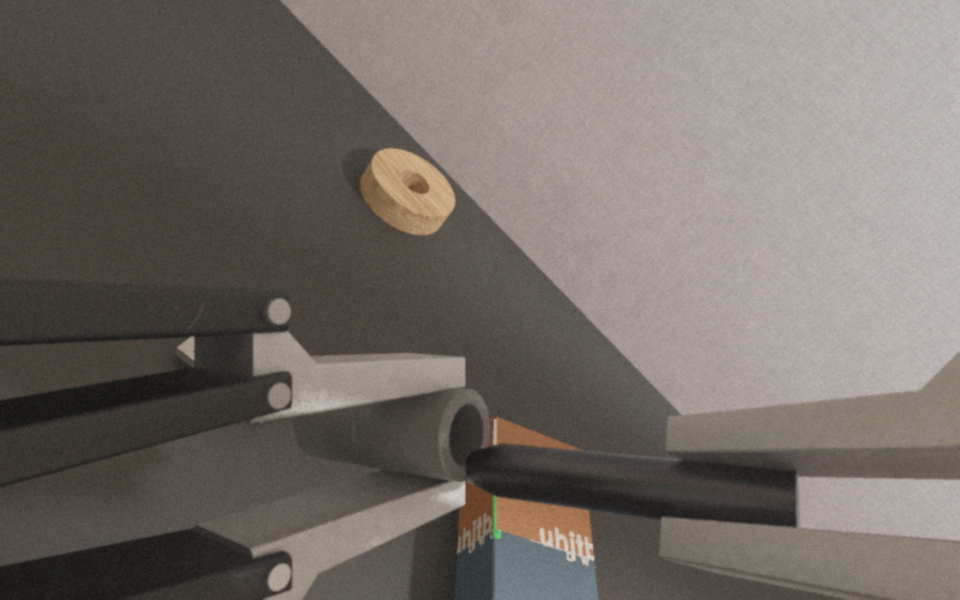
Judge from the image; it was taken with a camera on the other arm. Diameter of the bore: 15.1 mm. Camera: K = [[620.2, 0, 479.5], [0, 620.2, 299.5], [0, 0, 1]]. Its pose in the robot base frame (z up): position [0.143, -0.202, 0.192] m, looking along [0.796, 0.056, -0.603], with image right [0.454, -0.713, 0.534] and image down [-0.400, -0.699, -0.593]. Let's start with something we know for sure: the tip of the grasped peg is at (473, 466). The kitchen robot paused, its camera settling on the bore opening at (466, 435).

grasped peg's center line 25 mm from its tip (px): (569, 477)
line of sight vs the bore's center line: 57 degrees
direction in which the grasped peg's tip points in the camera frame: [-0.87, 0.03, 0.49]
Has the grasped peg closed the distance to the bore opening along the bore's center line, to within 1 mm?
yes
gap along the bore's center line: 0.3 mm
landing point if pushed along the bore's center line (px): (472, 466)
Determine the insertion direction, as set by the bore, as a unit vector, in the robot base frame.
[0.04, 0.62, -0.79]
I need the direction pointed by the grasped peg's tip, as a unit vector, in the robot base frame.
[-0.02, 0.63, -0.78]
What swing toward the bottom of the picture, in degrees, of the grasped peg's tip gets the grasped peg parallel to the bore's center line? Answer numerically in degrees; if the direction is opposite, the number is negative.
-1
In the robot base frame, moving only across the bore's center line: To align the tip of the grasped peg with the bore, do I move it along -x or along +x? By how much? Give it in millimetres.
1.3 mm +x
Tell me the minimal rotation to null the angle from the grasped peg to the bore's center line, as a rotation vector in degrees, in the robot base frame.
[-1, -3, -2]
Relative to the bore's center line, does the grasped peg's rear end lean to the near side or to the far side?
far side
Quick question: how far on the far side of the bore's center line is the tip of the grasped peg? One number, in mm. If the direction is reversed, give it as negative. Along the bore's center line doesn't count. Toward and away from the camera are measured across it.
4.3
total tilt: 3 degrees
